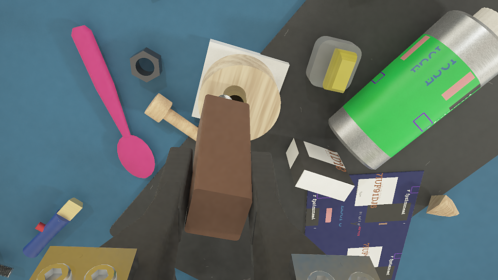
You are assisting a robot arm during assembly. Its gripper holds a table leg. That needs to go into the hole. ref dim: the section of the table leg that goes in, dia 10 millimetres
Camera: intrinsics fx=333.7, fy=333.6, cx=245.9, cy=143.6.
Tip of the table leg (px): (224, 102)
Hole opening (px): (234, 104)
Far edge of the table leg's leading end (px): (223, 110)
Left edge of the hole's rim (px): (225, 103)
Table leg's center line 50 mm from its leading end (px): (221, 147)
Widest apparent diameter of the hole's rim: 18 px
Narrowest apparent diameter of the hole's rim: 17 px
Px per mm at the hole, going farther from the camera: 1.5
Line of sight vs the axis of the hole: 23°
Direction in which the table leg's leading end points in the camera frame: [-0.04, -0.49, 0.87]
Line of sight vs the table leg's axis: 23°
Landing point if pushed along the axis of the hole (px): (224, 90)
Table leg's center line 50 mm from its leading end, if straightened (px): (221, 147)
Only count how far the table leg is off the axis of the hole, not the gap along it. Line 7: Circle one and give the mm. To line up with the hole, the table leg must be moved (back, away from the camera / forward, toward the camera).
Back, away from the camera, 8.5 mm
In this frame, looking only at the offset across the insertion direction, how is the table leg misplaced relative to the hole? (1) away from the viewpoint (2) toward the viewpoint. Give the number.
2
